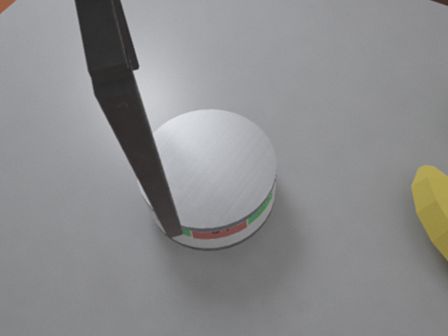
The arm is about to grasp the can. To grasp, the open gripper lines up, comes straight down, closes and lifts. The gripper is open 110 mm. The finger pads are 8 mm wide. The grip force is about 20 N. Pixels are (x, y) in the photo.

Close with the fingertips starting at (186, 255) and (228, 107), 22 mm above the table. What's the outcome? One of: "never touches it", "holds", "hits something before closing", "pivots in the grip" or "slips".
holds
